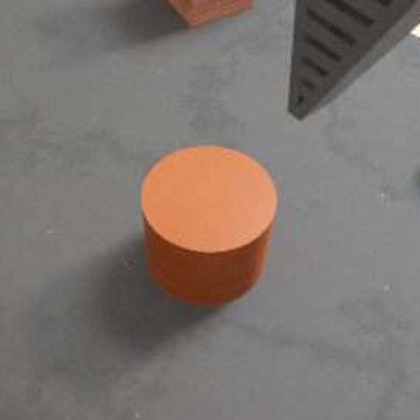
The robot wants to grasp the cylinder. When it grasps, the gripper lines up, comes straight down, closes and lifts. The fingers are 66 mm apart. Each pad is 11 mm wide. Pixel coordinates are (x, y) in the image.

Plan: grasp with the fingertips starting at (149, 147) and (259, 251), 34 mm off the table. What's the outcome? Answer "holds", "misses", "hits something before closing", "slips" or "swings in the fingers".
holds
